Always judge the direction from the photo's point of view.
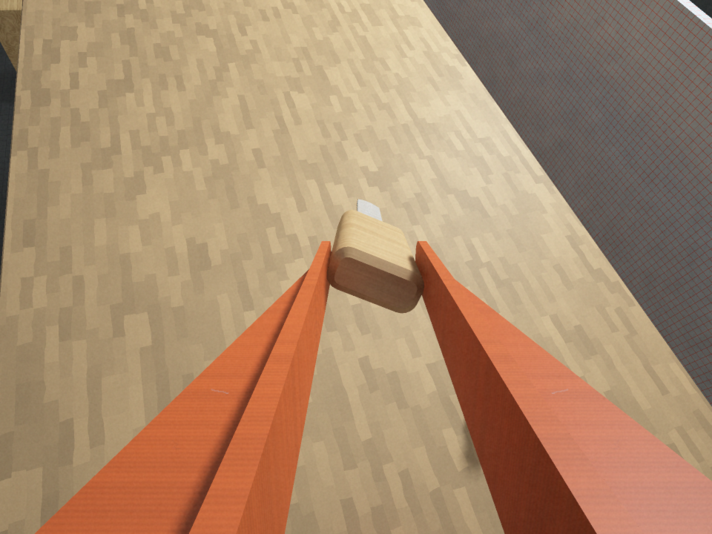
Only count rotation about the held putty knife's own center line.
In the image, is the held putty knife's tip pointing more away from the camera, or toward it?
Away
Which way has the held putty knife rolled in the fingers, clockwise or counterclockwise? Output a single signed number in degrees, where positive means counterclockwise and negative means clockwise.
-22
